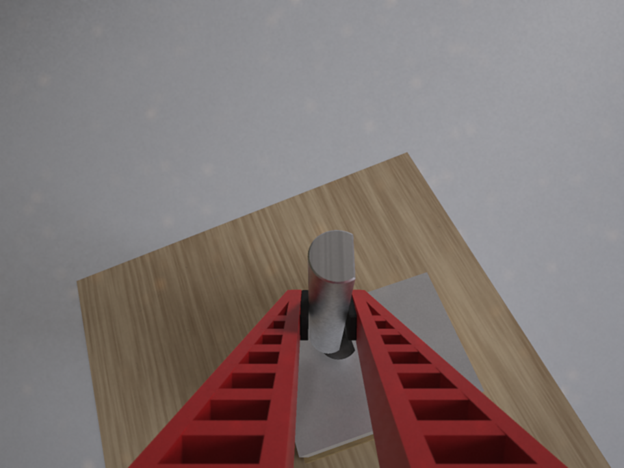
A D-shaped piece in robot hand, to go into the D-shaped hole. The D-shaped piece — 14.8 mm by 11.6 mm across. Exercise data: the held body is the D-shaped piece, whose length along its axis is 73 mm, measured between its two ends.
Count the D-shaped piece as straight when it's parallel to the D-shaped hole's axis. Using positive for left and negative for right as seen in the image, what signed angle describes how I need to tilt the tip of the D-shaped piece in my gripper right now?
-5°

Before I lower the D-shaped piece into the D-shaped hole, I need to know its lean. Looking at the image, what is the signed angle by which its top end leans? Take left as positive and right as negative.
-5°

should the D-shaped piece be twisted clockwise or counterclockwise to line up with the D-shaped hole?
counterclockwise

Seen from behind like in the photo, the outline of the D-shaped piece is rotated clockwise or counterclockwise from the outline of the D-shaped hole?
clockwise

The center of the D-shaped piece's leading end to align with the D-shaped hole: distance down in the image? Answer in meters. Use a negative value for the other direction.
-0.0005

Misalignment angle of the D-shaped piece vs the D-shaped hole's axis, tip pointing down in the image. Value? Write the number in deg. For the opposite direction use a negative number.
1

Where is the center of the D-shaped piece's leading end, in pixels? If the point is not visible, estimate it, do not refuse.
[327, 334]

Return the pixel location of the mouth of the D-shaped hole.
[338, 339]

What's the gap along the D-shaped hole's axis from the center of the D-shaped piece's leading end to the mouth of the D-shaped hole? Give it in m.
Hard to tell from nearly end-on: probably 0.0060 to 0.0260 m. A side view would settle it.

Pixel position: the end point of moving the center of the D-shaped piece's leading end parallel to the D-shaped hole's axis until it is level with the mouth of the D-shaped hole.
[329, 340]

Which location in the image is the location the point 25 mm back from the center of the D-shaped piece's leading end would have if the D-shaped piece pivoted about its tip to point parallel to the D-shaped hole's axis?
[323, 316]
